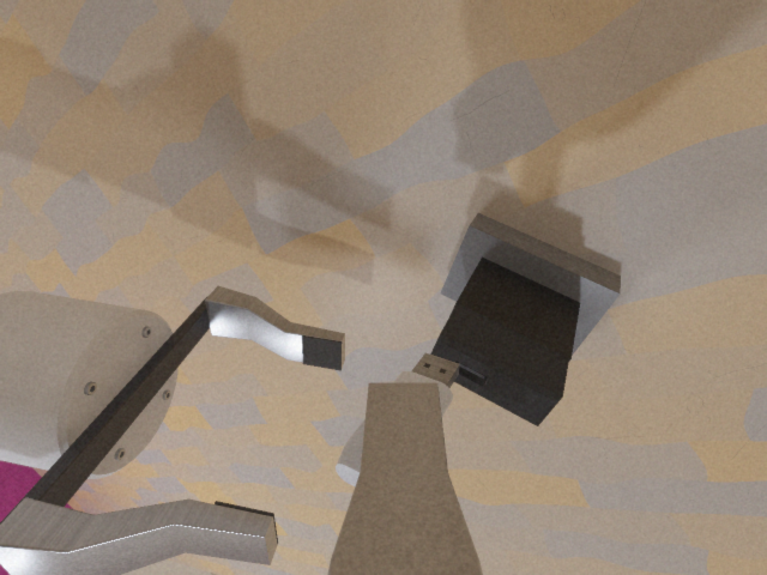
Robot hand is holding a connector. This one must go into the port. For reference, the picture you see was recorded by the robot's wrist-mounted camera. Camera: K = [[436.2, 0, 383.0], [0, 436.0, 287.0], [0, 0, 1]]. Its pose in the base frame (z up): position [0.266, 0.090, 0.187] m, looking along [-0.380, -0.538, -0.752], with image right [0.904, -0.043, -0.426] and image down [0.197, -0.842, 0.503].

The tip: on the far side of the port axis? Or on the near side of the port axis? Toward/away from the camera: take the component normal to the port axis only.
near side

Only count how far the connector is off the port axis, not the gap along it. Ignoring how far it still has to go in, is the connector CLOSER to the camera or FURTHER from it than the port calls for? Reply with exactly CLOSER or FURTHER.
CLOSER

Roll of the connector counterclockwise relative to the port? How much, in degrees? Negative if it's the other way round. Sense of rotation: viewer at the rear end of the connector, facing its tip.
18

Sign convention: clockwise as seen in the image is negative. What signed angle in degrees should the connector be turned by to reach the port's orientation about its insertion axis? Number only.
-18

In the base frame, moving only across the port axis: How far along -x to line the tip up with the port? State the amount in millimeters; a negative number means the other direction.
-7

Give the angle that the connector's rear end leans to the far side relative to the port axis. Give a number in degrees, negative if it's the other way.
0

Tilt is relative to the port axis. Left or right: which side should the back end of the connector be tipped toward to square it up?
Right

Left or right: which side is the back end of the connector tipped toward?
Left

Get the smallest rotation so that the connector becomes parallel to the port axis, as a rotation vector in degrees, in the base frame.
[2, 5, 0]

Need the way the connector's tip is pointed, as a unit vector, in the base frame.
[0.08, -0.03, -1.00]

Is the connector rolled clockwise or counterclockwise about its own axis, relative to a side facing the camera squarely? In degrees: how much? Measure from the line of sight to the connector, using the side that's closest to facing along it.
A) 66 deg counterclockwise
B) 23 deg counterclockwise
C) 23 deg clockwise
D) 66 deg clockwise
B

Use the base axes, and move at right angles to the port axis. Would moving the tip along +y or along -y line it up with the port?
-y

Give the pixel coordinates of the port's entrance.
(469, 373)

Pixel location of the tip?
(442, 363)

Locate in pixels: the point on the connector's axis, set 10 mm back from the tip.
(428, 382)

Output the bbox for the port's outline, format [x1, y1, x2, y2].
[450, 360, 489, 387]

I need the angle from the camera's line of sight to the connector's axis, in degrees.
45 deg

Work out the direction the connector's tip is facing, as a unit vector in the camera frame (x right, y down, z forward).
[0.50, -0.46, 0.73]

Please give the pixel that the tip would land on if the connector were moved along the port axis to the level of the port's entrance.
(451, 345)

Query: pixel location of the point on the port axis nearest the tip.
(461, 392)

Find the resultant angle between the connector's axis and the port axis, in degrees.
5 deg
